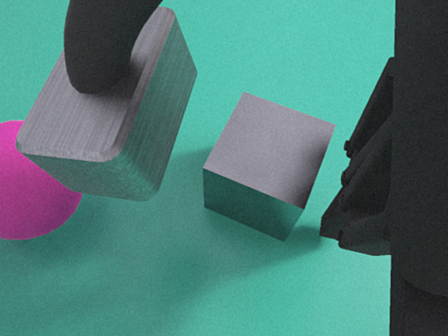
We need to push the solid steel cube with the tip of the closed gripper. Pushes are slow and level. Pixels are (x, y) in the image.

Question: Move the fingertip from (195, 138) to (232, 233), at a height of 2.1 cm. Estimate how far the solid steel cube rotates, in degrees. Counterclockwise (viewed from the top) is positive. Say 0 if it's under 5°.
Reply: 38
